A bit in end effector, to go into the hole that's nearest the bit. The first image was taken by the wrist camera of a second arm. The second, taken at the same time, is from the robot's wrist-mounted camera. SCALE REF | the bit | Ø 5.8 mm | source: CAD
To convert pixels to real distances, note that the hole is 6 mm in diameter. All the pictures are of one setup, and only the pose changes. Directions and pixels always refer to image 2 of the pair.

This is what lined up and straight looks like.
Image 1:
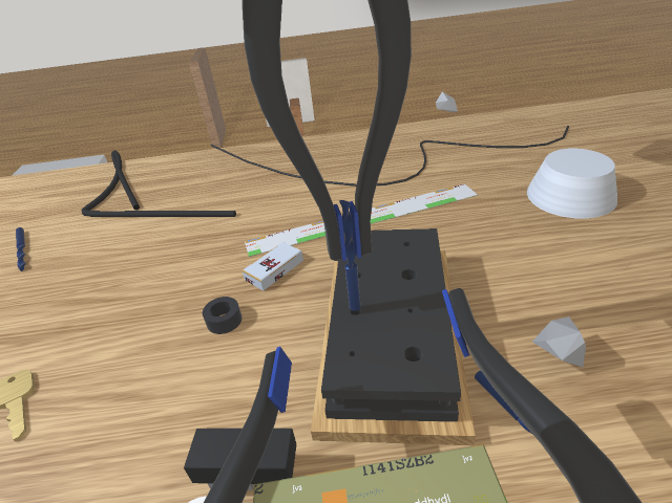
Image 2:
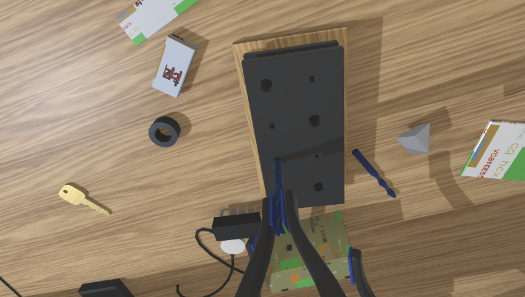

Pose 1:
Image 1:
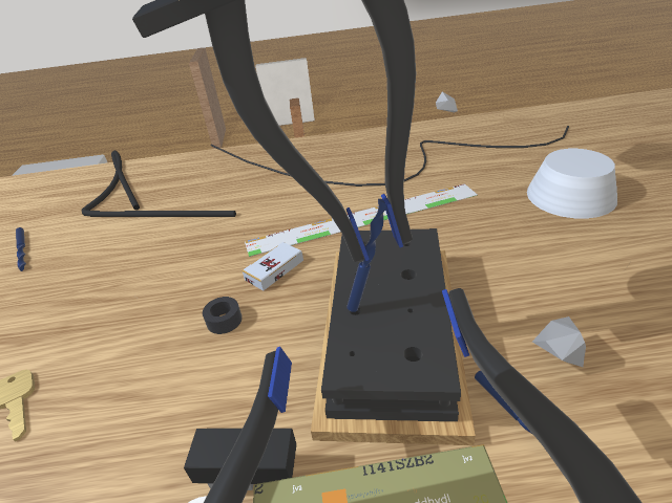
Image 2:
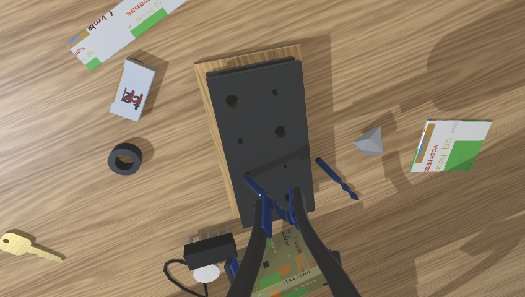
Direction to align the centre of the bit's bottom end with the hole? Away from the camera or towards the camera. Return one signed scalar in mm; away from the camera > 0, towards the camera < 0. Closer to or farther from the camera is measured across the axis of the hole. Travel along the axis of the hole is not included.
-0.4
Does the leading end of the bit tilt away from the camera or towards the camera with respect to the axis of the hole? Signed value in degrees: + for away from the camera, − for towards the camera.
4.3
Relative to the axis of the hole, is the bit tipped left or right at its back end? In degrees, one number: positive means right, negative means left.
16.6
